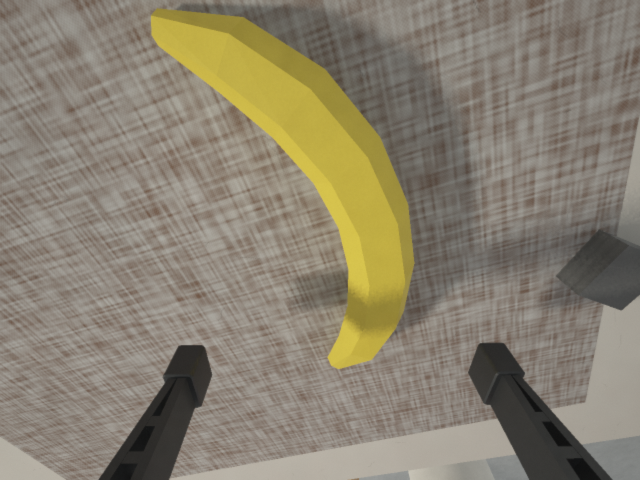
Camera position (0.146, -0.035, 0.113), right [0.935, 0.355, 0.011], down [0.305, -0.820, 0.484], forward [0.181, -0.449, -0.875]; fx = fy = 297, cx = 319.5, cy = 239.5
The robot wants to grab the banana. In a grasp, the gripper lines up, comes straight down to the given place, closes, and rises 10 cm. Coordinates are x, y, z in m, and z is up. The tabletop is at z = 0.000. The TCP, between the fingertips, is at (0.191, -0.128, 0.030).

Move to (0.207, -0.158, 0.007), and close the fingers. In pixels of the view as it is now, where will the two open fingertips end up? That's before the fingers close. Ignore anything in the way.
(242, 369) and (445, 367)

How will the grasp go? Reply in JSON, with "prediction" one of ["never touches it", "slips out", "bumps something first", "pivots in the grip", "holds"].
{"prediction": "slips out"}
